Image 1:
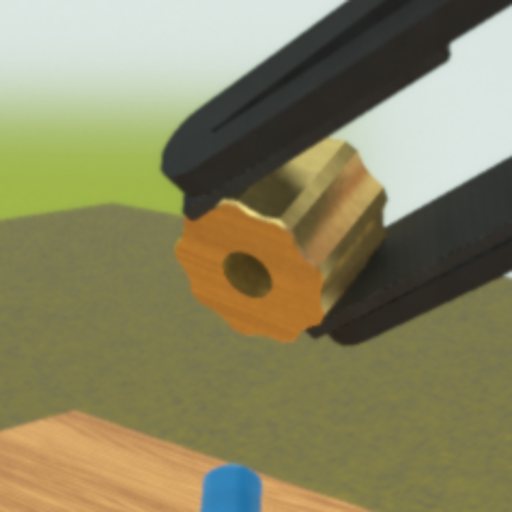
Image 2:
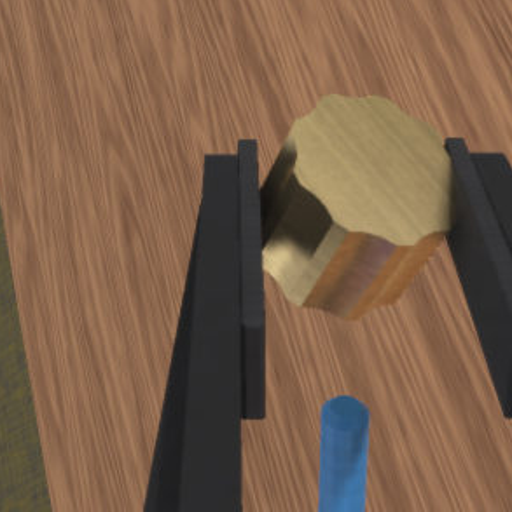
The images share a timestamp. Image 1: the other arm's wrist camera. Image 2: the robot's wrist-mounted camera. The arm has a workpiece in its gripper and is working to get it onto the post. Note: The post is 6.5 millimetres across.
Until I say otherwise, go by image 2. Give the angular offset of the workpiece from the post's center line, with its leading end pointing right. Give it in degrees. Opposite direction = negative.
-19
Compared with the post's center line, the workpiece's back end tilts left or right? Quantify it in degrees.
Right, 19°
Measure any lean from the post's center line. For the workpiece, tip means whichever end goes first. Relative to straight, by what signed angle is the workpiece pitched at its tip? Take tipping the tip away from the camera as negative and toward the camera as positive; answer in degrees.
-20°
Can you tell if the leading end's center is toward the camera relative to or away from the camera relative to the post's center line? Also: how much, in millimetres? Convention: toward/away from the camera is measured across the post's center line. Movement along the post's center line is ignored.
Toward, 2.9 mm
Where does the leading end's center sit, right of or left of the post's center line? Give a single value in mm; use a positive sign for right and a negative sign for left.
-2.8
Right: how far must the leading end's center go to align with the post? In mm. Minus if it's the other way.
2.8
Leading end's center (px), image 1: (247, 275)
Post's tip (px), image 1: (233, 475)
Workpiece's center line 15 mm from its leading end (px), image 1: (308, 202)
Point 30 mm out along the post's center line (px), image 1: (246, 286)
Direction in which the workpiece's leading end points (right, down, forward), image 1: [-0.57, 0.69, -0.45]
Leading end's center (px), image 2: (328, 243)
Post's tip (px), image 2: (345, 406)
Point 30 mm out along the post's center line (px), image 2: (352, 214)
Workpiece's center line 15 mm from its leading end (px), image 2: (373, 171)
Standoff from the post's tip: 27.6 mm
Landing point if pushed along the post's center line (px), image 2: (323, 420)
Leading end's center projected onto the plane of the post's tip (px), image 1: (234, 452)
